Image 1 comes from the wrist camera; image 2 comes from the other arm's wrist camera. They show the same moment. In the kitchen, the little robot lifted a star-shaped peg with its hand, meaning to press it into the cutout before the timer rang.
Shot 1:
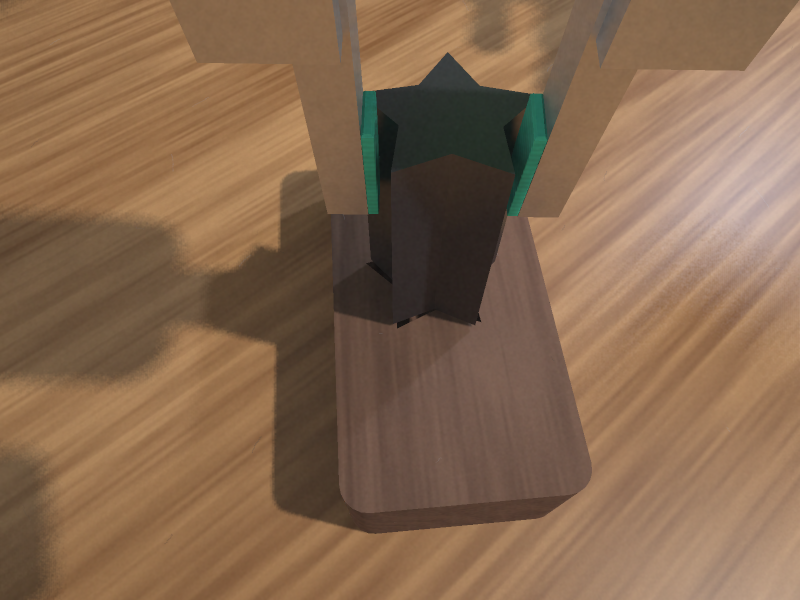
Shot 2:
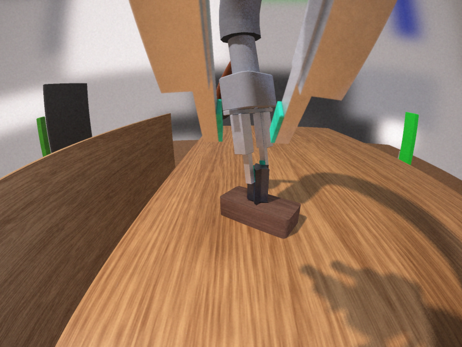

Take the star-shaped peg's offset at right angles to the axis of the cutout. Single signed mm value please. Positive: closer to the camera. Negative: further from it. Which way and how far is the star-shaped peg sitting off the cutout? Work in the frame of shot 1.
1
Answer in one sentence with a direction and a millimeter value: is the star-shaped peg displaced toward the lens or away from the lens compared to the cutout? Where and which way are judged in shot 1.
It is displaced 1 mm toward the lens.
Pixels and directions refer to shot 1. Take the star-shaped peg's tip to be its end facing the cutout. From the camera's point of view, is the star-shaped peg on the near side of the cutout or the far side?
The near side.
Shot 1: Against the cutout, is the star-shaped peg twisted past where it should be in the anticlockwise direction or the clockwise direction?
clockwise
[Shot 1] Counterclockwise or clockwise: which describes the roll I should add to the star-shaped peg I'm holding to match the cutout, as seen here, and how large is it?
Counterclockwise, 6°.
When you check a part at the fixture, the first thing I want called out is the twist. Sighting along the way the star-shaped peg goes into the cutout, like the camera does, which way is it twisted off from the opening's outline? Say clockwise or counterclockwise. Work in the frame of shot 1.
clockwise
